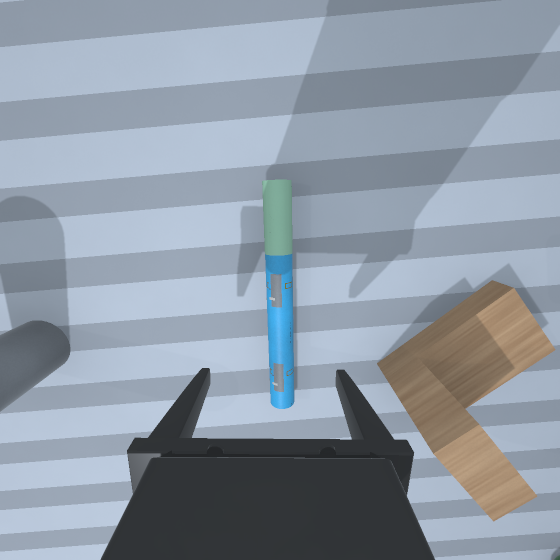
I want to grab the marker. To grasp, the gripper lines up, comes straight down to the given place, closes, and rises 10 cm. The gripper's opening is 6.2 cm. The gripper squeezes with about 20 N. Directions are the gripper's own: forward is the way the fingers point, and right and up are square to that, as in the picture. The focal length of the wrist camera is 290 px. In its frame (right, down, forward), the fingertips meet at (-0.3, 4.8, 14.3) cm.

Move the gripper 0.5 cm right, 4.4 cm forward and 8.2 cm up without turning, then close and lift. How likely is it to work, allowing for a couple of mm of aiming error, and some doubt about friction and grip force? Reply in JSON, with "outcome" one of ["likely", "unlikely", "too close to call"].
{"outcome": "likely"}

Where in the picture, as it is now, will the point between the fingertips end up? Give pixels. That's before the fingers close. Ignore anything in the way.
(285, 205)

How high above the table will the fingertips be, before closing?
0.5 cm

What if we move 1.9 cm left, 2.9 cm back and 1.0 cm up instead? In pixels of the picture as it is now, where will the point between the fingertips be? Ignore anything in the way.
(224, 396)

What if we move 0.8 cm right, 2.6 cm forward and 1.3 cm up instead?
(287, 329)

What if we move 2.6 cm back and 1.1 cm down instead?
(272, 435)

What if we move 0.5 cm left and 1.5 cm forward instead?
(264, 359)

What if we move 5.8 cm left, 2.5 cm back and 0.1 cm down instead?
(131, 413)

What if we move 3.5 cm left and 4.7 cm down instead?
(206, 453)

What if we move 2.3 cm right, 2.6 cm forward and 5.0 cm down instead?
(309, 422)
